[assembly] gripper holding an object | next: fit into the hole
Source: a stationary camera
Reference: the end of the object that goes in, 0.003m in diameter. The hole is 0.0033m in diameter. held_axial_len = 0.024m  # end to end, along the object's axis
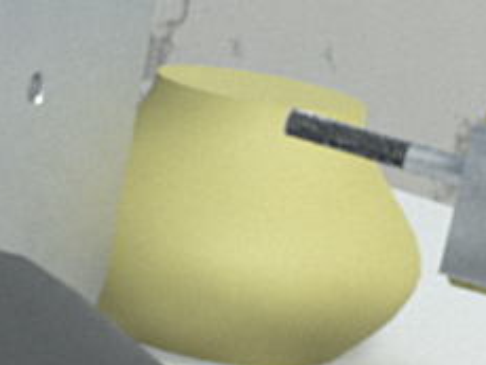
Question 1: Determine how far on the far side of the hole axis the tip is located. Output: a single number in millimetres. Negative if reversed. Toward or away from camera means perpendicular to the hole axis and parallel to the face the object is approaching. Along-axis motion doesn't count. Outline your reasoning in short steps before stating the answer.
Tip at (288, 121), hole at (36, 88)
Gap along the axis ≈ 28.8 mm
Pushed straight in, it lands at (40, 60)
Its miss has a component of 2.6 px nearer to the camera
Scale that way ≈ 4.34 px/mm
Offset = 2.6 / 4.34 = 0.6 mm
=> -0.6

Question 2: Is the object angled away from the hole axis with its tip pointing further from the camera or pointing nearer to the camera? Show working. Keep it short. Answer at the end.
If it were straight, the object would be seen about 69° from end-on
It's seen about 72° from end-on
Its rear end leans 72 - 69 = 3° further from the camera, so its tip points nearer to the camera
=> Nearer

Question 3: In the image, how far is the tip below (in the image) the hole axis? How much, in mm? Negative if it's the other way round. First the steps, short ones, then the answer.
Tip at (288, 121), hole at (36, 88)
Gap along the axis ≈ 28.8 mm
Pushed straight in, it lands at (40, 60)
Its miss has a component of 28.5 px toward the top of the picture
Scale that way ≈ 9.6 px/mm
Offset = 28.5 / 9.6 = 3.0 mm
=> -3.0

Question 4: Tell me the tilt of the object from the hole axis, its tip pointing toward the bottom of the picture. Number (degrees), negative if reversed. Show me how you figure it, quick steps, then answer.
Tip at (288, 121)
10 mm back along its center line: (382, 148)
If it were straight, that would be at (382, 143)
The difference has a component of 4.6 px toward the bottom of the picture
At about 10.43 px/mm, that's 4.6 / 10.43 = 0.4 mm
Its rear end leans asin(0.4 / 10) = 2° that way, so its tip points toward the top of the picture
=> -2
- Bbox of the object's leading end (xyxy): [282, 106, 295, 135]
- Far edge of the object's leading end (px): (293, 122)
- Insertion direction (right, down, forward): [-0.85, -0.30, 0.44]
